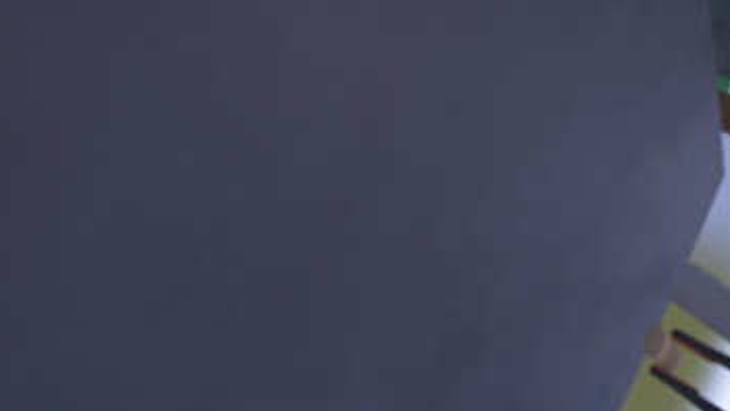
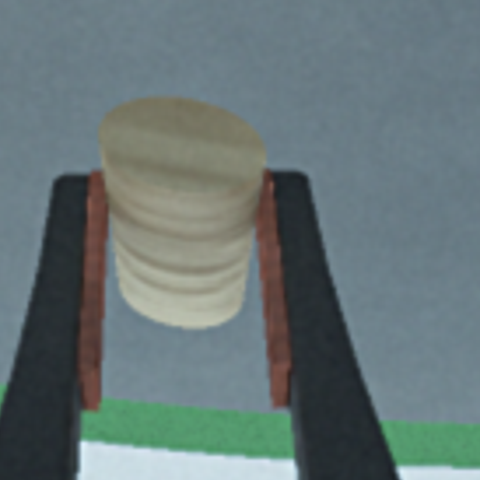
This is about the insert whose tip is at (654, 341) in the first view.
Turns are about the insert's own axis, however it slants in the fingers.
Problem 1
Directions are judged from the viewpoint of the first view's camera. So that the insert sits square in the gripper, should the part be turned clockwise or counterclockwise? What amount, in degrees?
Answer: Clockwise, 13°
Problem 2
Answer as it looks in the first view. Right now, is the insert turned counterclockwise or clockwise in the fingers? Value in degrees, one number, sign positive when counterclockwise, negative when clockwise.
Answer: +13
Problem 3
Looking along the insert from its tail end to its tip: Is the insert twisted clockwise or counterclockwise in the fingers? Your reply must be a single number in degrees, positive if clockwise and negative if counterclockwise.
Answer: +13
